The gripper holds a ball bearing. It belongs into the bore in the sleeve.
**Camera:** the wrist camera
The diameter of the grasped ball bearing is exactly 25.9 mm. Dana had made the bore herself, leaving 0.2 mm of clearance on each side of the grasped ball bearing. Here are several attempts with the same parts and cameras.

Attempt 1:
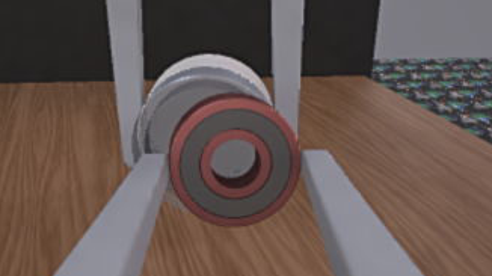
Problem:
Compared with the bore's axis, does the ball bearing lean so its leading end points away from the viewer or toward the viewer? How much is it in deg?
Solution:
away, 6°
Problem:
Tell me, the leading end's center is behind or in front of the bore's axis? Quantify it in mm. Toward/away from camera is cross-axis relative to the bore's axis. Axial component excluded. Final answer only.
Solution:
in front, 0.4 mm
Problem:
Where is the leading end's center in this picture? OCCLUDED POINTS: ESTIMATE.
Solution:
[231, 154]
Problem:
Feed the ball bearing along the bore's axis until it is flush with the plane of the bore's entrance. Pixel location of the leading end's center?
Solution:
[231, 147]

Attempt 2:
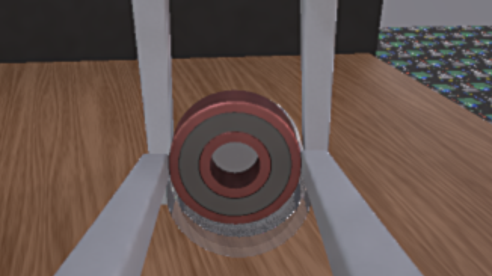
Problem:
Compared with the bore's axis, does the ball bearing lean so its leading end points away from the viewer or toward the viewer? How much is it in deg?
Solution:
0°
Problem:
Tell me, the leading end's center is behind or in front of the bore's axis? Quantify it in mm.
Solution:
in front, 11.0 mm
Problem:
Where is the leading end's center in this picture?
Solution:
[234, 150]
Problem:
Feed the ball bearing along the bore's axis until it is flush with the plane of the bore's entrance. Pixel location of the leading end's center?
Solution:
[234, 146]

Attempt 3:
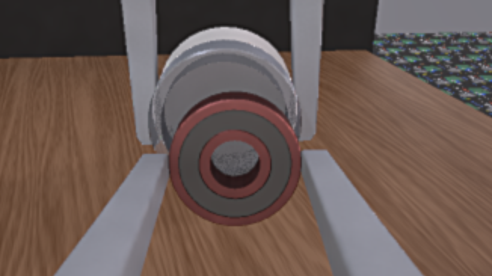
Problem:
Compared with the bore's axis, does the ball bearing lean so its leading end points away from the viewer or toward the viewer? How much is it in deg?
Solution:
away, 4°
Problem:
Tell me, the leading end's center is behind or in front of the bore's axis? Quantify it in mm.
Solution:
behind, 5.7 mm
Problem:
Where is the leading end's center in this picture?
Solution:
[234, 152]
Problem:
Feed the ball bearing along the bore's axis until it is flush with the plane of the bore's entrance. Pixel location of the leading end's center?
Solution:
[234, 150]

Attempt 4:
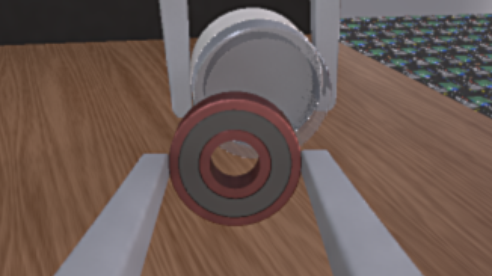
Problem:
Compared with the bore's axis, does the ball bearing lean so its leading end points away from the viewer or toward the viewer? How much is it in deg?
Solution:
away, 7°
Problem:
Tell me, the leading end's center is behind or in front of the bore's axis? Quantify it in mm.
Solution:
behind, 4.4 mm
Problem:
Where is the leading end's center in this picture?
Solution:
[234, 152]
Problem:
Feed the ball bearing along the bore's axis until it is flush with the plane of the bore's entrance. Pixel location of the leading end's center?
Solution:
[228, 126]

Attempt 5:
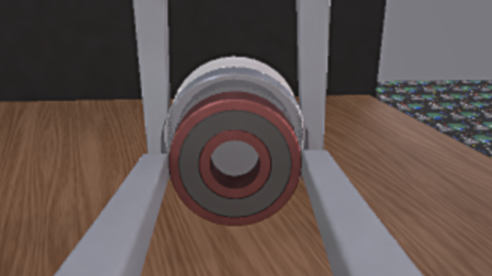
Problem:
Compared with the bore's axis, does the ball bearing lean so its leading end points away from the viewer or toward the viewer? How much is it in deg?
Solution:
0°
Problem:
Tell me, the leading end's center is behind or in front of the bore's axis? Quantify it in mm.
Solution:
0.0 mm
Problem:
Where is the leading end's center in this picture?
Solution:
[234, 152]
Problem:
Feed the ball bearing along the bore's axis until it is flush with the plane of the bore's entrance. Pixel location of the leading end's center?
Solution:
[234, 147]

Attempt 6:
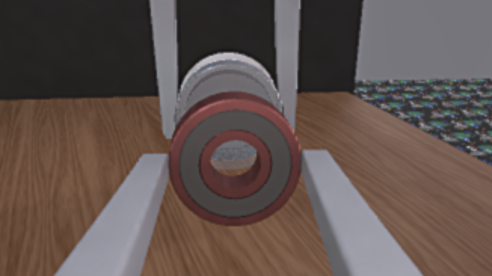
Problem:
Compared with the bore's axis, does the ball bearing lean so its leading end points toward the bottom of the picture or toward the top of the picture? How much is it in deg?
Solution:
0°
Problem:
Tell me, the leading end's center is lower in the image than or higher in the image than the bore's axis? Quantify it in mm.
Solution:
higher, 5.5 mm
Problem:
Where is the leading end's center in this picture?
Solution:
[232, 153]
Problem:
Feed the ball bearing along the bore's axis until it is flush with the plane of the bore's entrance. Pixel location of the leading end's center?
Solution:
[228, 100]

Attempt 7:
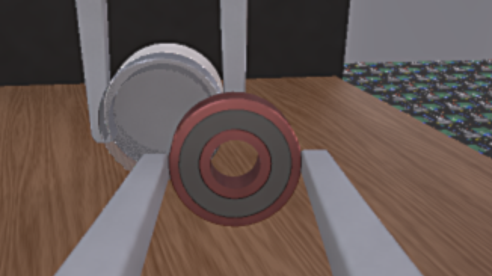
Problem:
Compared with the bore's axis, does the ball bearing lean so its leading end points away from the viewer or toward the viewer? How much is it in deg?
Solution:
away, 3°
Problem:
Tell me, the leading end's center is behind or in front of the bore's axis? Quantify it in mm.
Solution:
in front, 2.4 mm
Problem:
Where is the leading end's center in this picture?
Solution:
[233, 153]
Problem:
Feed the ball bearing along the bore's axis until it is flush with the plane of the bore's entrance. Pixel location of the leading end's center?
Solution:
[230, 118]

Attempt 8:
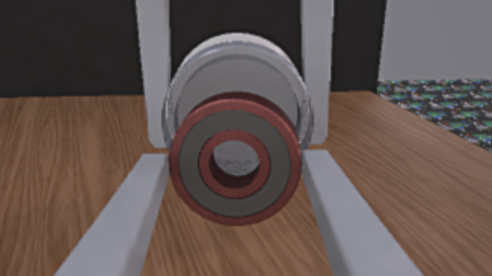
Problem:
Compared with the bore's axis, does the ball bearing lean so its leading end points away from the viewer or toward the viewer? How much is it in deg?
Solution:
0°
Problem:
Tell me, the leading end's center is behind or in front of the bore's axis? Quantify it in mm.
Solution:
behind, 5.9 mm
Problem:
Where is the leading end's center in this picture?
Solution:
[237, 152]
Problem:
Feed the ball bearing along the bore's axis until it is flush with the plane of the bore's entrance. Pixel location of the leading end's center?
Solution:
[237, 149]
